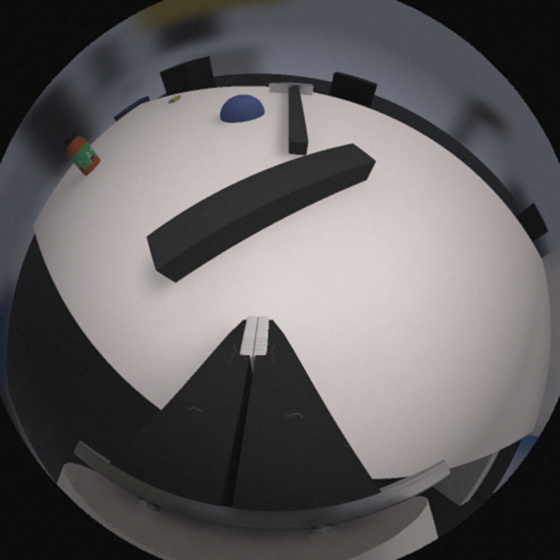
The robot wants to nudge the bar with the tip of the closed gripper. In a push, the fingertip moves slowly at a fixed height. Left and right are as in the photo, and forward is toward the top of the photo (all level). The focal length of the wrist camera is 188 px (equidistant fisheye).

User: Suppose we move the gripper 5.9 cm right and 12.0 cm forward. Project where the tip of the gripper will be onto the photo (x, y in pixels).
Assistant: (337, 173)

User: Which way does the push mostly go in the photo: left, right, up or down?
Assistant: up

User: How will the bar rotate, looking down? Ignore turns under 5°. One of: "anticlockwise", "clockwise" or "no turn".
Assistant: anticlockwise
